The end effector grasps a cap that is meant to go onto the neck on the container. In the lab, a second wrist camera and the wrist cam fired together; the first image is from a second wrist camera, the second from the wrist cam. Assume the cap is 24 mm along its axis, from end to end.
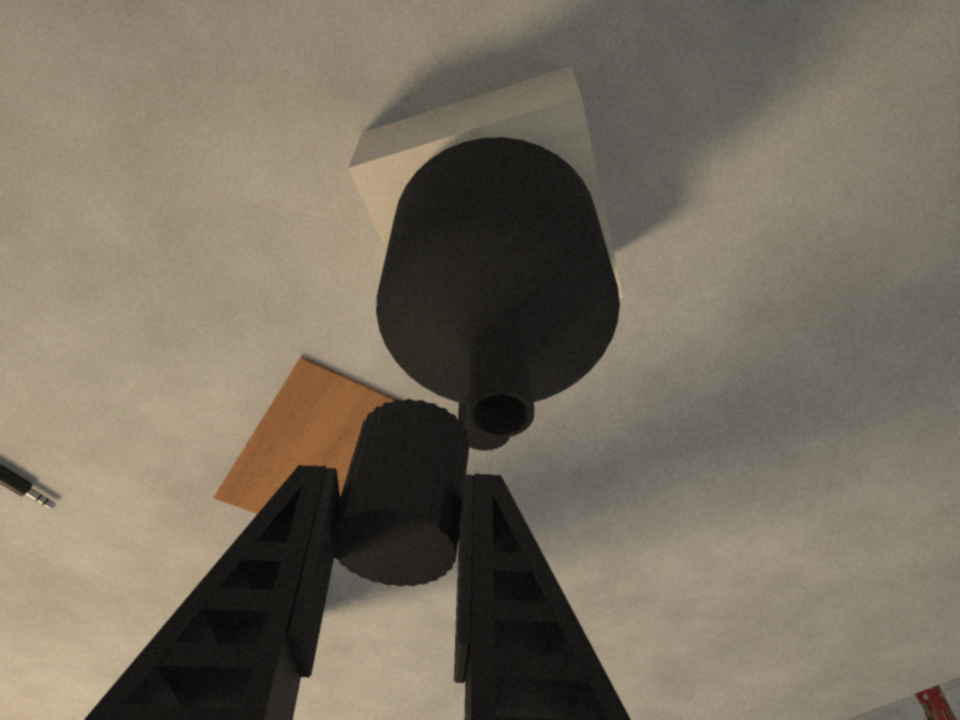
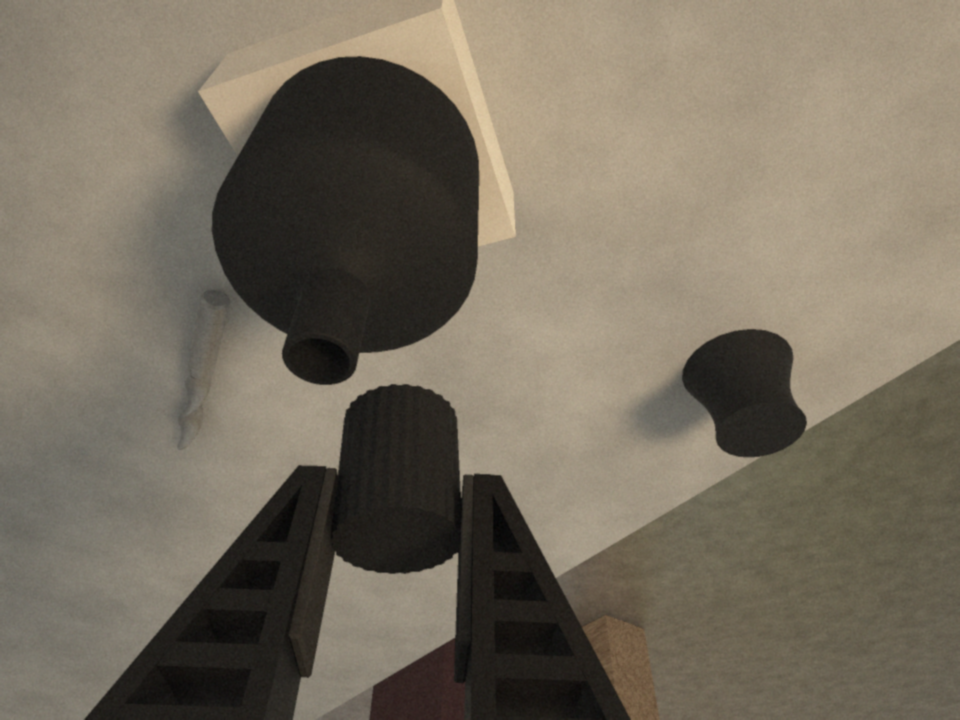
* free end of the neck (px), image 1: (500, 415)
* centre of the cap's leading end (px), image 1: (415, 439)
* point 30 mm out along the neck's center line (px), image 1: (504, 541)
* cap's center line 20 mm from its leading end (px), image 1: (396, 528)
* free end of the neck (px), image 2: (319, 360)
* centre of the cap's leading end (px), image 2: (401, 422)
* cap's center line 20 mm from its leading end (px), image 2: (398, 519)
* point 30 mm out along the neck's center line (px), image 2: (283, 496)
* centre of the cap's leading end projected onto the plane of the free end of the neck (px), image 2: (406, 378)
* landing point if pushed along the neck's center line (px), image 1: (419, 398)
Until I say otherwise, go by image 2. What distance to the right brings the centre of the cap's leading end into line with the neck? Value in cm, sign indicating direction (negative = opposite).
-1.7
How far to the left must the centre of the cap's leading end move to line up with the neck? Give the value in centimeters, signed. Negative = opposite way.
1.7
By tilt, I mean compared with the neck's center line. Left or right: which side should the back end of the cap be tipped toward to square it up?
Left
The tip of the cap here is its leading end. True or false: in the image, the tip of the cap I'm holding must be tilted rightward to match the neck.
True
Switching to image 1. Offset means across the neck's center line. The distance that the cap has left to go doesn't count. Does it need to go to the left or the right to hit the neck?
right
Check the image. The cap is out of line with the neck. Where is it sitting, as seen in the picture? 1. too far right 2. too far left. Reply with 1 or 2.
2
